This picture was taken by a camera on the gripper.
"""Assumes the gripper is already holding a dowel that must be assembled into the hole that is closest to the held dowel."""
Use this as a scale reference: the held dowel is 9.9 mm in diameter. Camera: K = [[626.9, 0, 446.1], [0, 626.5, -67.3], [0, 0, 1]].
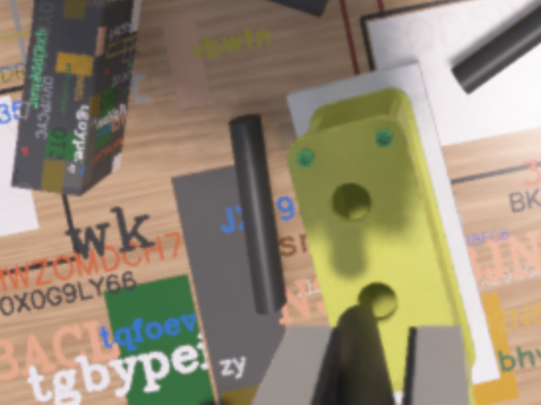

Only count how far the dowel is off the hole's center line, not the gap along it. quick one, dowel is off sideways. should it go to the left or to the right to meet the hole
to the right
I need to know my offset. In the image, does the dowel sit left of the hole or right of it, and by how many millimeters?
Left of it, 3.7 mm
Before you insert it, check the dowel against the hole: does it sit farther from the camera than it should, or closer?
Closer
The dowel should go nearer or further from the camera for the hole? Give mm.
Further, 5.0 mm.
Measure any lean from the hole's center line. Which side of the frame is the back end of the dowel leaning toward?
Right
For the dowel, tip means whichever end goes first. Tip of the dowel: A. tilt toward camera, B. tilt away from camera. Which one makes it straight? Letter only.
A
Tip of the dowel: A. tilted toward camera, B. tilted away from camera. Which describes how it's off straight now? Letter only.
B
